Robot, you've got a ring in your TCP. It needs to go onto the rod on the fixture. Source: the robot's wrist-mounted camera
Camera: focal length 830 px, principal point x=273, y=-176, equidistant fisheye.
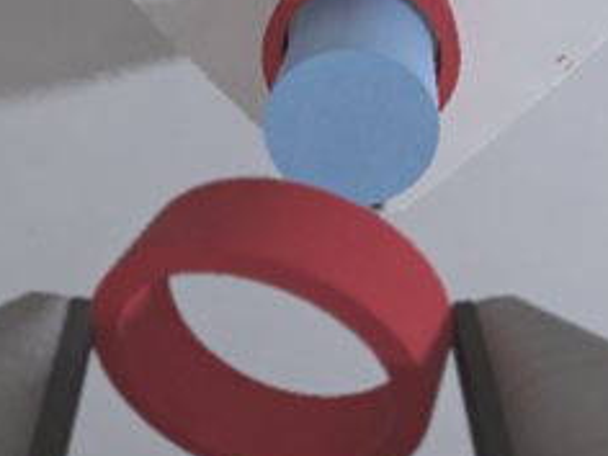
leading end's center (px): x=290, y=307
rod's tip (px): x=350, y=131
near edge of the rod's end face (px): x=364, y=50
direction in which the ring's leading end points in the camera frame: [0.34, -0.17, 0.93]
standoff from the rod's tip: 31.7 mm
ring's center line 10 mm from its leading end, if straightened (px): x=275, y=373

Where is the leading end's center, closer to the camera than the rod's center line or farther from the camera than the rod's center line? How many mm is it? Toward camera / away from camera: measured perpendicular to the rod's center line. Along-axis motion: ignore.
5.1 mm farther

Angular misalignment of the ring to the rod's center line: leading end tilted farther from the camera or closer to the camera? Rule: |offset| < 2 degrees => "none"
closer

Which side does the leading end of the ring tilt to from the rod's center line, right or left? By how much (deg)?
11 degrees right

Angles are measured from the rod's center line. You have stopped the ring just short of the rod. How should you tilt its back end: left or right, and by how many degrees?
Right, 11°
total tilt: 13 degrees
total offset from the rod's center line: 5.9 mm
